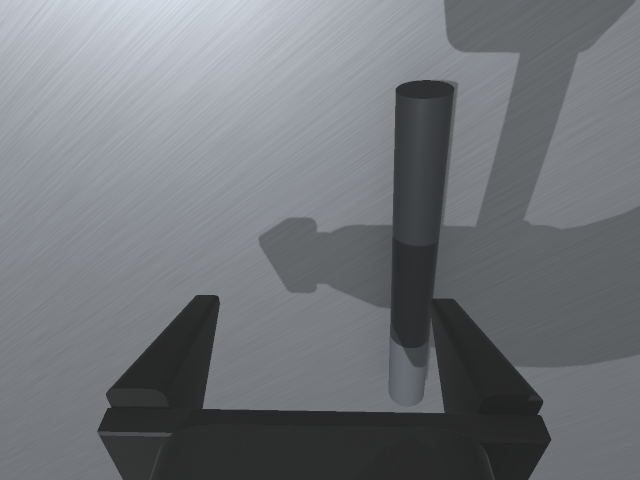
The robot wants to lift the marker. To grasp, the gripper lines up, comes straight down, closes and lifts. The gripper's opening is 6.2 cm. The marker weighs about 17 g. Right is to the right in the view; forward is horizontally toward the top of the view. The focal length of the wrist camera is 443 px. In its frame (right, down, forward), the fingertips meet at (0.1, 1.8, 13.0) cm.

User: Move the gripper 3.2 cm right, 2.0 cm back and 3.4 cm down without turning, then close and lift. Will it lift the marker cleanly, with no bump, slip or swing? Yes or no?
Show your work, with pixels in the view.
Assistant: Open fingertips: (327, 276) and (490, 279)
Their height above the table: 0.5 cm
Way in: clear.
The fingers overlap it by 1.1 cm from their tips.
Width at the pads: 1.5 cm
Once gripped, the pads press on it about 5° from head-on.
Weight: about 17 g
Center of mass: (413, 278), 0.2 cm horizontally from the middle of where it's gripped
The pads can hold that.
Answer: Yes

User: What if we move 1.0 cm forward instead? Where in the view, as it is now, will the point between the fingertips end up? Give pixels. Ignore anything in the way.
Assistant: (324, 276)

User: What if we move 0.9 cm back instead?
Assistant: (324, 323)

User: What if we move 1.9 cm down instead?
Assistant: (325, 260)

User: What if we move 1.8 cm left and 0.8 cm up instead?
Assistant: (260, 321)
